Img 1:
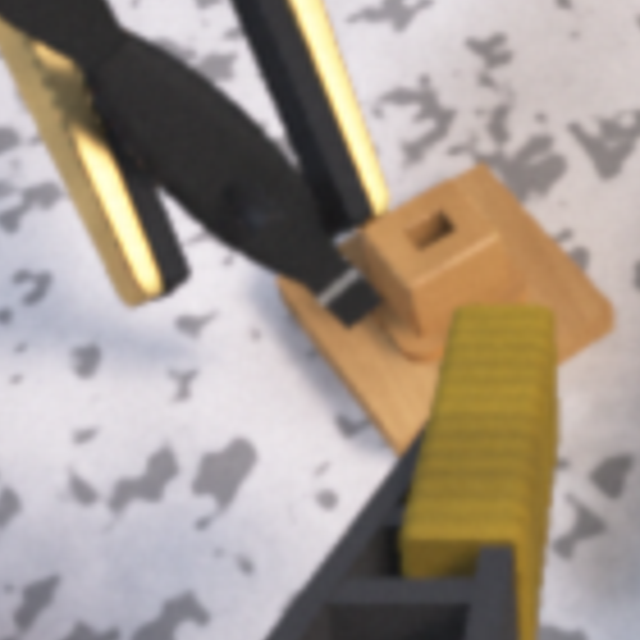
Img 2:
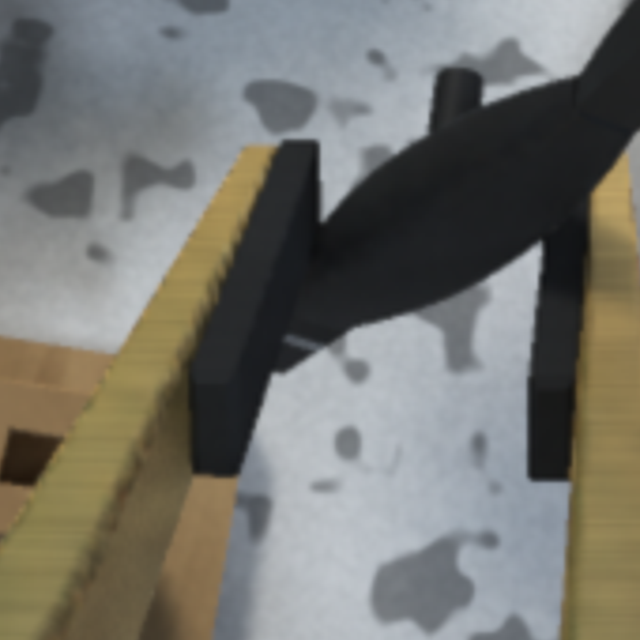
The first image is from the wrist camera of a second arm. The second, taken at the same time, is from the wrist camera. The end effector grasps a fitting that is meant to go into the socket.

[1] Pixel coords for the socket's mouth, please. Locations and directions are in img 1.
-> (429, 229)
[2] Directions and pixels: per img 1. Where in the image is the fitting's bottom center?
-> (359, 306)
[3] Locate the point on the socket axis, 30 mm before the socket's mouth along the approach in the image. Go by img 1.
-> (384, 22)
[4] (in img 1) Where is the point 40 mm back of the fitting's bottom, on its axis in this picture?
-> (117, 63)
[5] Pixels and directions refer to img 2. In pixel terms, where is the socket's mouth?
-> (40, 461)
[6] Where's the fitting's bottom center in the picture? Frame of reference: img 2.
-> (255, 344)
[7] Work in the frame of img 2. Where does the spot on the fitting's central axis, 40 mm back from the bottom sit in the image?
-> (587, 117)
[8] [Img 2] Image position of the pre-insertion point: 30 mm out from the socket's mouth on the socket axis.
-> (97, 227)
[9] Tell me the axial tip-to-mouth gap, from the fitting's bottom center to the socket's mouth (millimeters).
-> 5.0 mm
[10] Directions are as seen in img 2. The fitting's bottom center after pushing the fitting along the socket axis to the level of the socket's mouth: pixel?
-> (243, 377)
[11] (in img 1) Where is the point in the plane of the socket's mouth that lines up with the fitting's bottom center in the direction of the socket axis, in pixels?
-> (367, 336)
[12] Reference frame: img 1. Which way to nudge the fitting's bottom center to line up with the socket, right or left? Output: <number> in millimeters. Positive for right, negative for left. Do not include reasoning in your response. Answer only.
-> 8.4
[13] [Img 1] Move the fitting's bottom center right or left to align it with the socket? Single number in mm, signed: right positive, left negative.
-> 8.4
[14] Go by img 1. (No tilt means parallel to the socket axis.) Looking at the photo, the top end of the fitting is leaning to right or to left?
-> left
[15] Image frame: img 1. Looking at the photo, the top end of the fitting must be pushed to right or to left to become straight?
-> right
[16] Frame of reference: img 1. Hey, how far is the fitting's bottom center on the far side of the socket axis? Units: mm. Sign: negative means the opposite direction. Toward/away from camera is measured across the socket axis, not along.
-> -11.0
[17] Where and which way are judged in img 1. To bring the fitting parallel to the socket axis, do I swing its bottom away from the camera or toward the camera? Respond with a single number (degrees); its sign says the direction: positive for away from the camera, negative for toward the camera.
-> -1
